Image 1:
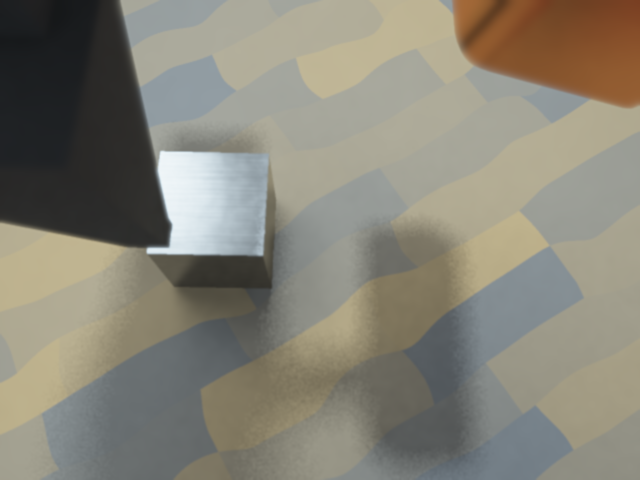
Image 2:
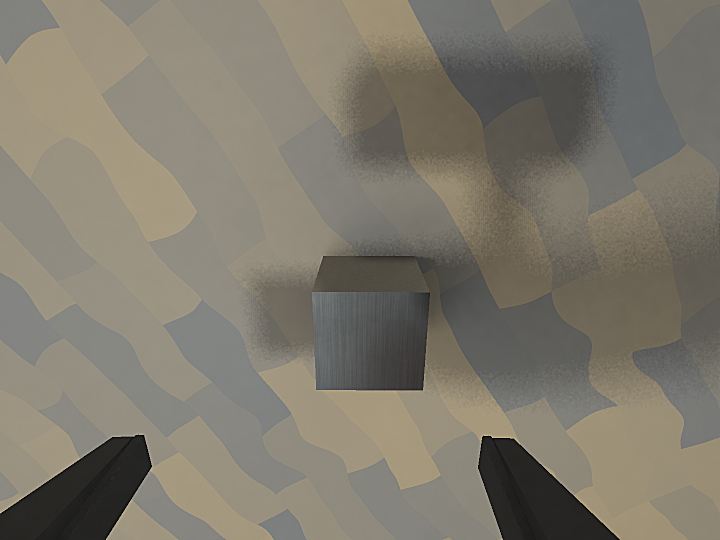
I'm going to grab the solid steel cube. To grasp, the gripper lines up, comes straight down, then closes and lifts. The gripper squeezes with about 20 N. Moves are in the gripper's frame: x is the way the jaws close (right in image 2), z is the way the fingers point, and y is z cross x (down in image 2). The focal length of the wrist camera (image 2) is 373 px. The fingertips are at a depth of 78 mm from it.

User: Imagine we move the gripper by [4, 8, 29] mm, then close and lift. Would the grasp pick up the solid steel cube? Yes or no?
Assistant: No

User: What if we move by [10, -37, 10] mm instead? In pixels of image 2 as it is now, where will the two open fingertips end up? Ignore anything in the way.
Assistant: [190, 270] and [536, 270]

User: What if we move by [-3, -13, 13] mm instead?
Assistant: [155, 360] and [455, 361]
